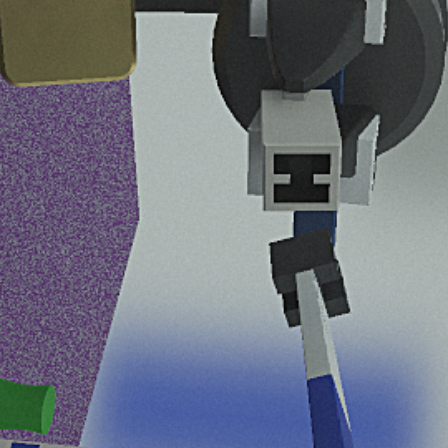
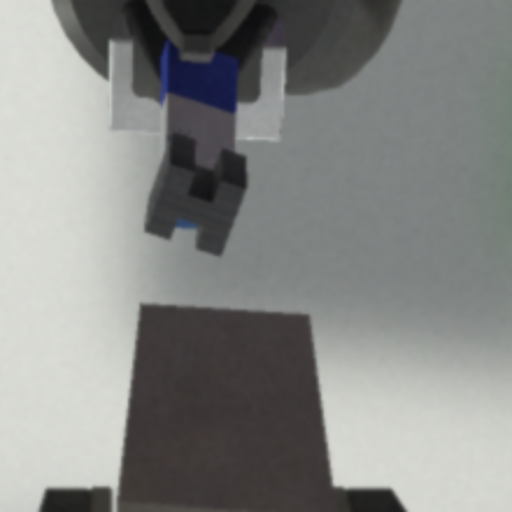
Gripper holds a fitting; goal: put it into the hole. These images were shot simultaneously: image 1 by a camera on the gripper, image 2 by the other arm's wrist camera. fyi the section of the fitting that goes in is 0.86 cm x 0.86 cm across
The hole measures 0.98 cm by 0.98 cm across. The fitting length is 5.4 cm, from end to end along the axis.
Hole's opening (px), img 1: [301, 178]
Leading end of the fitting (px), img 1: [306, 258]
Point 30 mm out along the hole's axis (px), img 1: [312, 278]
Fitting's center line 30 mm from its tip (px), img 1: [329, 408]
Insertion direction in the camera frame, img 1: [0.00, -0.45, 0.89]
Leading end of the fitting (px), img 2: [195, 211]
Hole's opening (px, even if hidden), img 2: [220, 379]
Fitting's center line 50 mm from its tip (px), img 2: [200, 66]
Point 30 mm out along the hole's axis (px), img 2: [219, 215]
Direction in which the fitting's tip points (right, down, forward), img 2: [-0.09, 0.26, -0.96]
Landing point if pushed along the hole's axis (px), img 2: [189, 366]
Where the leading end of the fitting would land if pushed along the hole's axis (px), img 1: [296, 165]
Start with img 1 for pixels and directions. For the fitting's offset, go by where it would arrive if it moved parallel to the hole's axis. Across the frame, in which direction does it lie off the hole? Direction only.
left
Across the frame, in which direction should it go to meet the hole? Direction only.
right
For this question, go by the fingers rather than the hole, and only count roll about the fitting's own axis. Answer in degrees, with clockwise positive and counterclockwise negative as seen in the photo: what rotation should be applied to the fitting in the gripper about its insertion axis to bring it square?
+16°
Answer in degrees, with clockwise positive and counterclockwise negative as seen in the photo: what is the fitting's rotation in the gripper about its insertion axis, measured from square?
-16°
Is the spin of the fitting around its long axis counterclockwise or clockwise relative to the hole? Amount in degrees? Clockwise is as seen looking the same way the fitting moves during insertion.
Counterclockwise, 16°
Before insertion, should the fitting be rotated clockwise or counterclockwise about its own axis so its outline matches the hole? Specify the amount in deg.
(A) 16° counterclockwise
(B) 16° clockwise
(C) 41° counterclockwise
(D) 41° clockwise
B
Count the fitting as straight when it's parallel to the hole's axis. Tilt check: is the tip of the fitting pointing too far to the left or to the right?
left
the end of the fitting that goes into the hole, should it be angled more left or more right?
right
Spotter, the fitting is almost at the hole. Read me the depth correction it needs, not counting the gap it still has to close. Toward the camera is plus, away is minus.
-3 mm
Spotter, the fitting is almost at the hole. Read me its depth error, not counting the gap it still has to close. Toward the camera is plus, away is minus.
+3 mm
